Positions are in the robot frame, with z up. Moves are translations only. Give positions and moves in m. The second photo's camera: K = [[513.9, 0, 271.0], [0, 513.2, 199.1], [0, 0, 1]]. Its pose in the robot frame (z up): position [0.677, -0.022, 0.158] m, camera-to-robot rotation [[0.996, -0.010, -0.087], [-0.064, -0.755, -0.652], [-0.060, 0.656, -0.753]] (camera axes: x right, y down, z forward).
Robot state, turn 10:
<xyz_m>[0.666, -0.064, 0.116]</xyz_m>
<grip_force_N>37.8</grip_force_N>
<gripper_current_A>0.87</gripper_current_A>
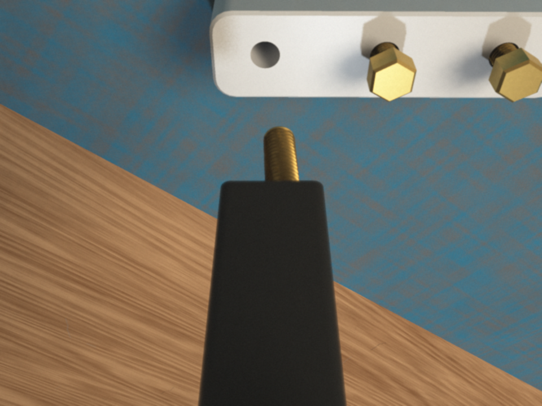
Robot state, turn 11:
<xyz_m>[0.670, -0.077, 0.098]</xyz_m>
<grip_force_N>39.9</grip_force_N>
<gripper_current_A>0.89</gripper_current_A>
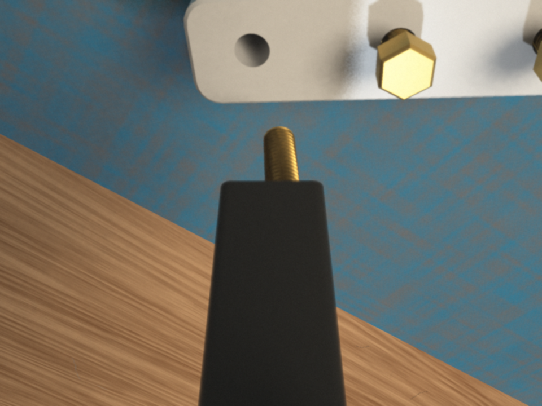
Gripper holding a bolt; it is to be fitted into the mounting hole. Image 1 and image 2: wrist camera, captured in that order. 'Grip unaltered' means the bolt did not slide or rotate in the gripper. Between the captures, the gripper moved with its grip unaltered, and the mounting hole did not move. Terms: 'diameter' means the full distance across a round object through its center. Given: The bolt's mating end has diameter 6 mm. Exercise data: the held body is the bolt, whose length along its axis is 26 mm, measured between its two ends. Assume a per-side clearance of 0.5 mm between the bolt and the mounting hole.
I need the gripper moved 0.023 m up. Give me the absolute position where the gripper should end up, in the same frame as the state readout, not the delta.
[0.670, -0.077, 0.121]
